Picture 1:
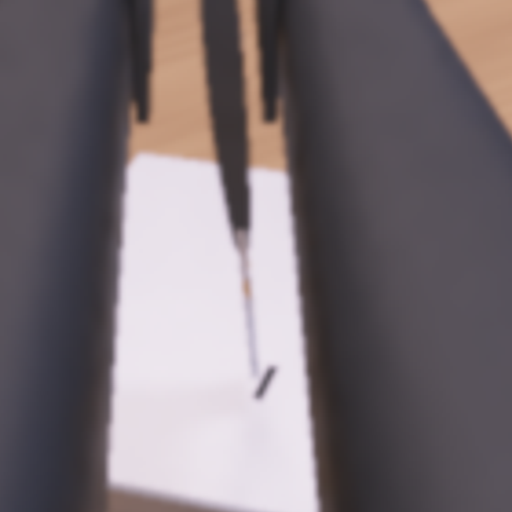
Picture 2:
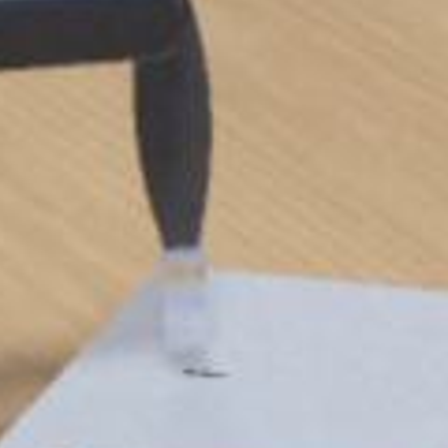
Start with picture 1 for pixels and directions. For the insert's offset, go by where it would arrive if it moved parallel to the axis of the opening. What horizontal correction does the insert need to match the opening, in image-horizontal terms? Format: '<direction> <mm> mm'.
right 0.9 mm
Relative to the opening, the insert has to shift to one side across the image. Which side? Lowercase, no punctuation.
right
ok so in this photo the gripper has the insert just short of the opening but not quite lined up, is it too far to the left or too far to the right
too far to the left
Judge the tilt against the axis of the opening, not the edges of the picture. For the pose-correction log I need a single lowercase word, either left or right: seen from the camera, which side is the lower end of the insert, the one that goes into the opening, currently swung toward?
right
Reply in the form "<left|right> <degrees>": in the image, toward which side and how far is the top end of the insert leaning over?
left 3
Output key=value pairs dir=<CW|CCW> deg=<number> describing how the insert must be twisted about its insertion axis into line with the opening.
dir=CW deg=19
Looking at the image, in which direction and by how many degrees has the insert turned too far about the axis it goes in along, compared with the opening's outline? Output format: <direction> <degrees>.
counterclockwise 19
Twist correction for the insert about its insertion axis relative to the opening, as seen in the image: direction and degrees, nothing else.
clockwise 19°
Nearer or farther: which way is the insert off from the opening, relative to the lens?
Nearer
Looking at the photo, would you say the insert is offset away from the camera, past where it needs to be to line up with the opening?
No
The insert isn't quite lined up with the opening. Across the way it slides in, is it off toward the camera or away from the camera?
toward
